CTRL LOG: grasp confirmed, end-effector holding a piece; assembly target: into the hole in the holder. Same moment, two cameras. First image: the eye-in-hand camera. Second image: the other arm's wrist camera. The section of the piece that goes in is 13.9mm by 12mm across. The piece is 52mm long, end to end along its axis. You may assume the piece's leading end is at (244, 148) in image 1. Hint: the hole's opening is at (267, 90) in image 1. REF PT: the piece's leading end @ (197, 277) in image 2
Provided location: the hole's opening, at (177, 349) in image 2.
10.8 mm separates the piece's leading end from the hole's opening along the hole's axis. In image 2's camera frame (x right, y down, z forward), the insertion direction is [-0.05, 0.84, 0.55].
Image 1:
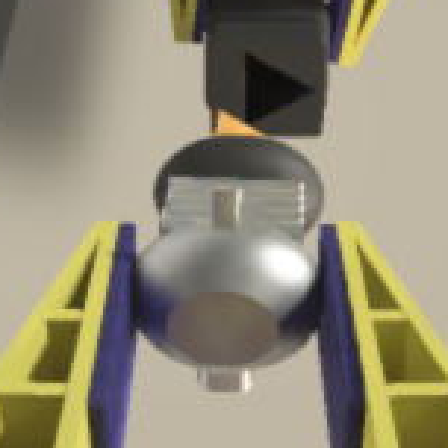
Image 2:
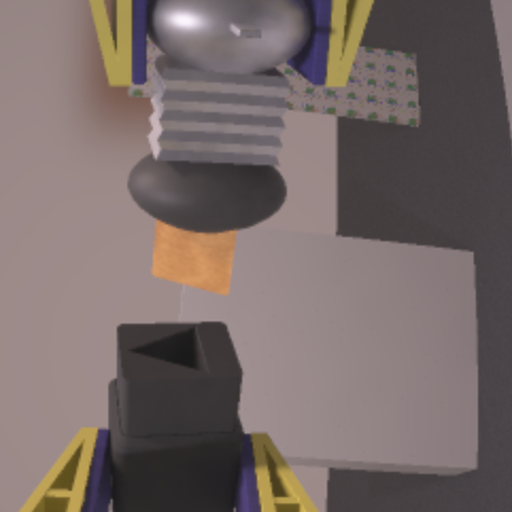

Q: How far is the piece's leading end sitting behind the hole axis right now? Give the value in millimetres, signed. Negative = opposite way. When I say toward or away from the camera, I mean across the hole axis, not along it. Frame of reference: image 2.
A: +6.6
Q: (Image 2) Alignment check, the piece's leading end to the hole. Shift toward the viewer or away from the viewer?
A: toward
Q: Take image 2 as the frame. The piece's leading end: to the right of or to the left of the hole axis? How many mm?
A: right, 2.7 mm
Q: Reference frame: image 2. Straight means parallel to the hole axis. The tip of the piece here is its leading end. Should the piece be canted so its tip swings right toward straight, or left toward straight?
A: Right
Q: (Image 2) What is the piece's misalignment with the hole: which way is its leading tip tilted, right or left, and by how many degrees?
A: Left, 2 degrees
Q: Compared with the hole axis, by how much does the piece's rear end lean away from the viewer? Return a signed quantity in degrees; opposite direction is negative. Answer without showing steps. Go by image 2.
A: 0
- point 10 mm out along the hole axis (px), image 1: (267, 113)
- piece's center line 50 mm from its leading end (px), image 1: (223, 320)
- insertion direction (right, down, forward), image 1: [0.05, -0.42, 0.91]
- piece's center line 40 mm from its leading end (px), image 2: (223, 47)
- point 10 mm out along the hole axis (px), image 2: (180, 298)
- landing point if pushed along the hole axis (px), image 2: (194, 330)
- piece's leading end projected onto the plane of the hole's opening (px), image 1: (245, 121)
